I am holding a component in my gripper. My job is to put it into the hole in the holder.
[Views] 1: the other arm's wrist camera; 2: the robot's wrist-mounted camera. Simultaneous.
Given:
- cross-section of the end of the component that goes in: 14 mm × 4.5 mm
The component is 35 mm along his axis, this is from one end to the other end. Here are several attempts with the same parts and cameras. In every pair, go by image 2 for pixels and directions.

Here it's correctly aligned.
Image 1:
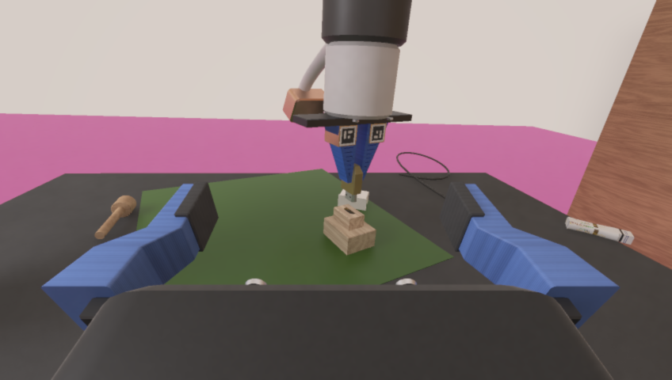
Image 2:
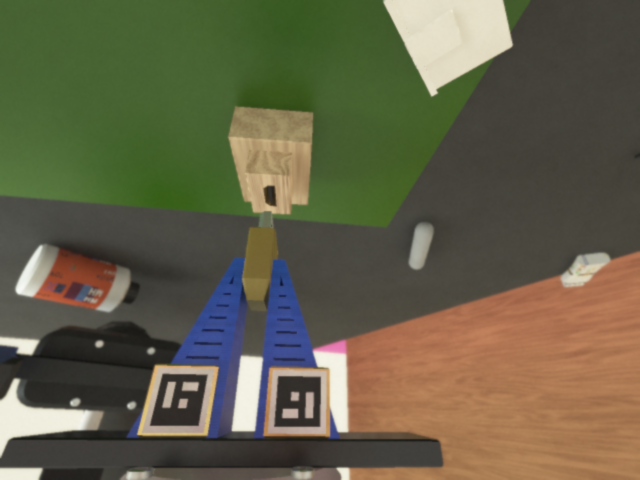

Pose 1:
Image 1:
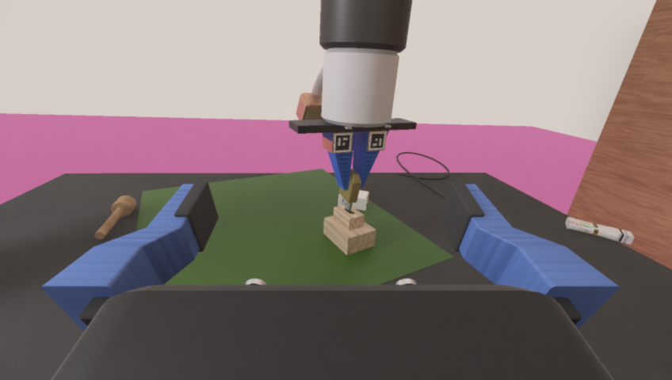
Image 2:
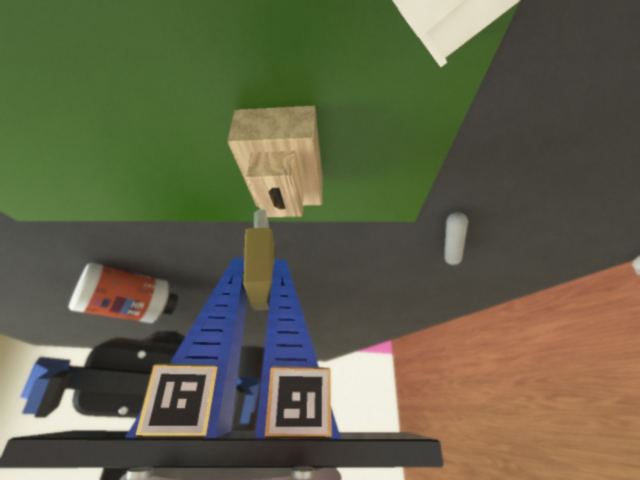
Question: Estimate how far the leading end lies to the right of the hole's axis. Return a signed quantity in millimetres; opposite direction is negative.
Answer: -5.1
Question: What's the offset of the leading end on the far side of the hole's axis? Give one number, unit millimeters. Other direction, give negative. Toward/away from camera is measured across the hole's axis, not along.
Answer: +3.8
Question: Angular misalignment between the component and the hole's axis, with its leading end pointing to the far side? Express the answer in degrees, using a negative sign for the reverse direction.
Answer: -4
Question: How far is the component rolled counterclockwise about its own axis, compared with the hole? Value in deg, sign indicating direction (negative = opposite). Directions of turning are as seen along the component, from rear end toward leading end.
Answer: -9
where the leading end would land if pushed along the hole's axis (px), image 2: (263, 202)
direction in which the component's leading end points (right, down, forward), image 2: [-0.07, -0.91, 0.40]

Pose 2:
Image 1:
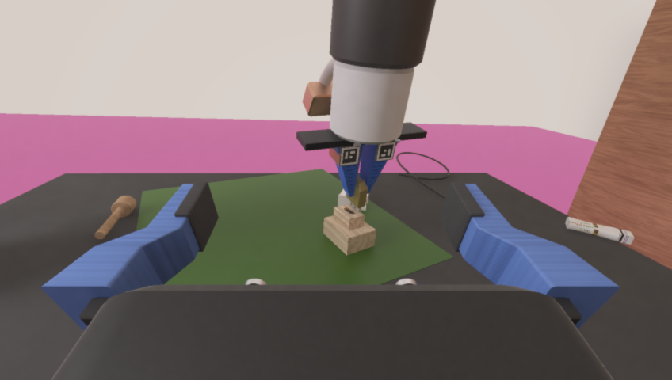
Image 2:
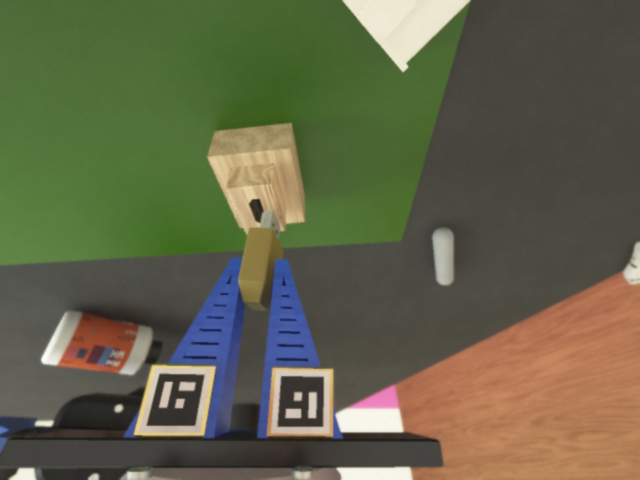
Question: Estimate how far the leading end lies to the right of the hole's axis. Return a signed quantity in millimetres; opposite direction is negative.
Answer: +5.3
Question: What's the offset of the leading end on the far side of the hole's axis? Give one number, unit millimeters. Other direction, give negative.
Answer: +0.4
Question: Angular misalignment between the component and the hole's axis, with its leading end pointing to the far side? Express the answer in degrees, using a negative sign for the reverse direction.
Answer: -14
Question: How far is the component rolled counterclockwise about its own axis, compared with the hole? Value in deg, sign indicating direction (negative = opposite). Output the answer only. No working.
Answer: -1
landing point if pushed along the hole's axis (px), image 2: (271, 214)
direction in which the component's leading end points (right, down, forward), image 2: [0.08, -0.90, 0.42]
